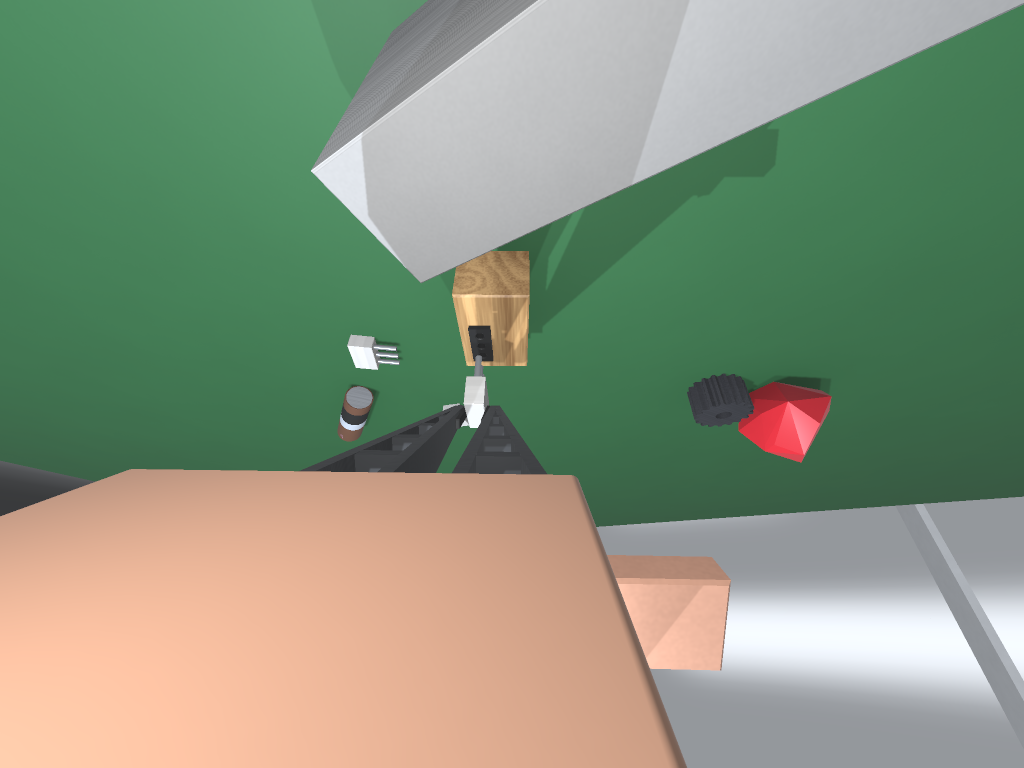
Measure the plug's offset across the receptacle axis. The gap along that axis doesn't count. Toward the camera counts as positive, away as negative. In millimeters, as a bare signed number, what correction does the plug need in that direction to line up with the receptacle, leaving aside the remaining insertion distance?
5

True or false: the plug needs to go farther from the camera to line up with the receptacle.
False
